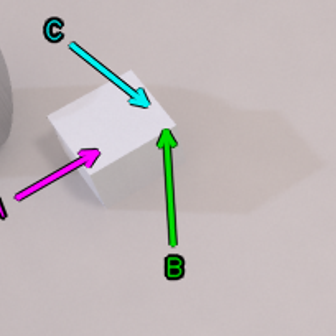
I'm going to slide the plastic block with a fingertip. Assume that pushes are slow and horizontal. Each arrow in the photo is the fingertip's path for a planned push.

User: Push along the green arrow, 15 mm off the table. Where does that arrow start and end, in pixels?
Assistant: From [173, 244] to [166, 131]

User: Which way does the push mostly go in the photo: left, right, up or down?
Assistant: up

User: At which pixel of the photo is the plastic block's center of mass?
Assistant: [118, 139]

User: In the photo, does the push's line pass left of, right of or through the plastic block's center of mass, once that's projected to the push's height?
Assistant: Right of it

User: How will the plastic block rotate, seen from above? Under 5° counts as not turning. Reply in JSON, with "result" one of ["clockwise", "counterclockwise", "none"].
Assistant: {"result": "counterclockwise"}
